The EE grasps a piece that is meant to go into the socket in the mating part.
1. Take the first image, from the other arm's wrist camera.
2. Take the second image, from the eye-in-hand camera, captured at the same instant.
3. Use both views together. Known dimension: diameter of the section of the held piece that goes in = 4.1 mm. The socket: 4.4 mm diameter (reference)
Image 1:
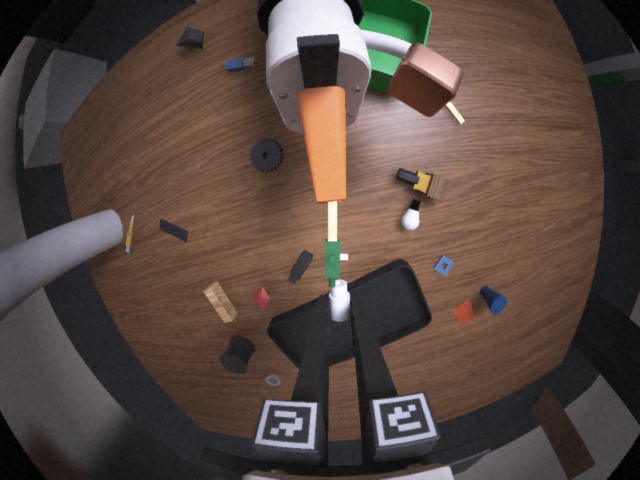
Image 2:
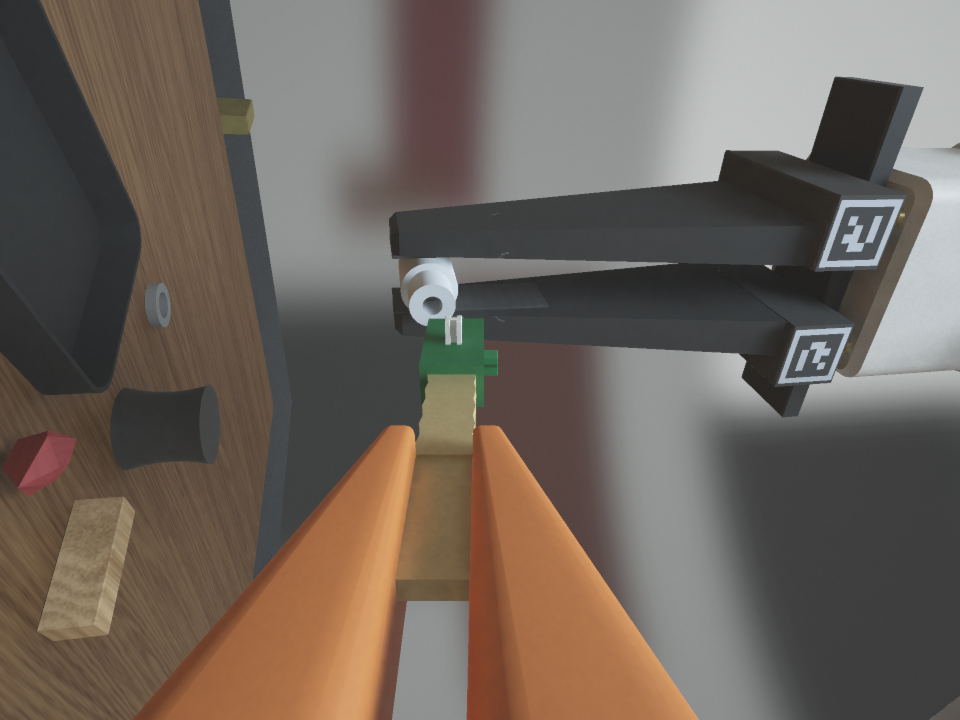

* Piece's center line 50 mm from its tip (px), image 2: [444, 465]
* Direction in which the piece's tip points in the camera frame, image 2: [0.00, -0.47, 0.88]
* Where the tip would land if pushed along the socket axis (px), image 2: [457, 322]
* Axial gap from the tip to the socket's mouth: 0.4 mm
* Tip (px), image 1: [332, 286]

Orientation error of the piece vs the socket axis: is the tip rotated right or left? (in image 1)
Left

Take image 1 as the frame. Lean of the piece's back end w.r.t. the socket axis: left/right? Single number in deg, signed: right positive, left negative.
3
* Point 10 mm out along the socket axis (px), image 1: [338, 267]

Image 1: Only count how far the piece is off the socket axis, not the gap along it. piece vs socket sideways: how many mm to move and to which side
4.2 mm, right
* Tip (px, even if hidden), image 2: [458, 323]
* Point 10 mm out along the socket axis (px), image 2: [436, 327]
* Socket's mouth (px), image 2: [432, 305]

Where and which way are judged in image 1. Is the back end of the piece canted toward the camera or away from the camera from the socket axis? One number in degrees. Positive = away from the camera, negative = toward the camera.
9

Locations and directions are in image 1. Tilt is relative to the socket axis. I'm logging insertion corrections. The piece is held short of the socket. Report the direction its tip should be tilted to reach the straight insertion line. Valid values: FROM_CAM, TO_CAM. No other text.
FROM_CAM
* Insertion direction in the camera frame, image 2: [-0.15, -0.51, 0.85]
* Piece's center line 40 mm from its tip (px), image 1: [332, 217]
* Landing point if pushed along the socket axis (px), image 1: [332, 287]
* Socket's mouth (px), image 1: [338, 283]

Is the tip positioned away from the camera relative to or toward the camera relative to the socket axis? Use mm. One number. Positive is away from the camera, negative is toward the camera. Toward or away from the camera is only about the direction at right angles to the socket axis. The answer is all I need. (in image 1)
-5.4

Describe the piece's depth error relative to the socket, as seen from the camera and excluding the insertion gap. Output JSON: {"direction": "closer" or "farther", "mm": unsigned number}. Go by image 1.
{"direction": "closer", "mm": 5.4}
